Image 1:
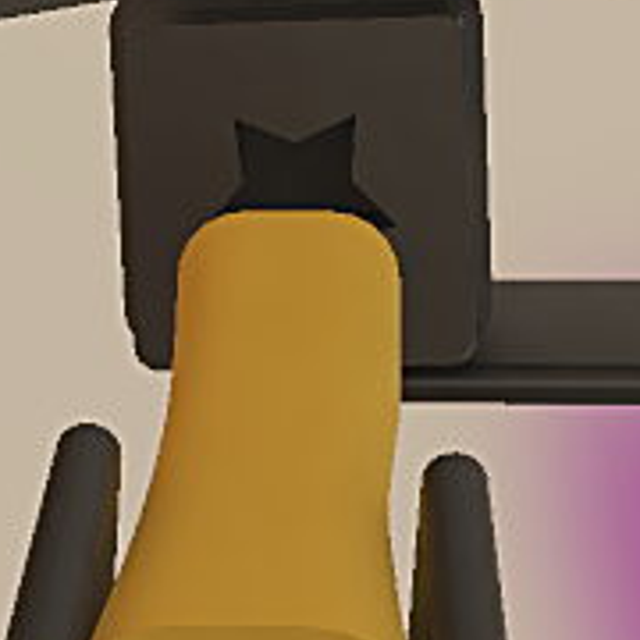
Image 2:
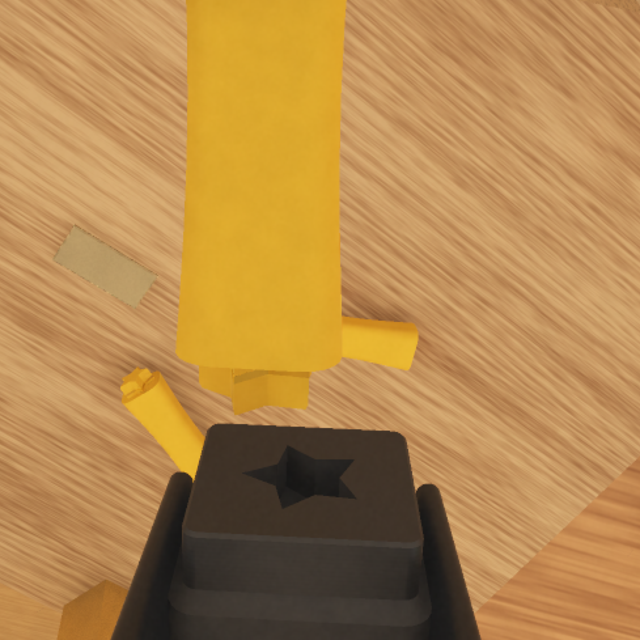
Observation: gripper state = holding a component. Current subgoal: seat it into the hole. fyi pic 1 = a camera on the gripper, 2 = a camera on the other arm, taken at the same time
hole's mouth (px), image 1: (298, 198)
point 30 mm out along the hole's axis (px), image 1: (284, 339)
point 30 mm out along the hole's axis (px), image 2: (315, 213)
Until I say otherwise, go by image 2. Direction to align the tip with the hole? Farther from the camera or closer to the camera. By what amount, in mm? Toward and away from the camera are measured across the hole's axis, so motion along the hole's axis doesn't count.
0.5 mm closer
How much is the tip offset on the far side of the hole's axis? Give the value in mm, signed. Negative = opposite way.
0.5
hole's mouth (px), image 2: (304, 476)
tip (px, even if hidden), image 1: (291, 317)
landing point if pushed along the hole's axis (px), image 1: (295, 271)
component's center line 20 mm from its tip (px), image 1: (281, 428)
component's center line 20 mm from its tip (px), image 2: (263, 210)
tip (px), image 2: (259, 391)
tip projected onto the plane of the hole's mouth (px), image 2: (258, 472)
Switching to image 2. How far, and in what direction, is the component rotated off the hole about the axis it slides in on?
2 degrees clockwise
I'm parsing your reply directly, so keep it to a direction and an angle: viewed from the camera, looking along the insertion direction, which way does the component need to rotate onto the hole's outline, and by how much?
counterclockwise 2°
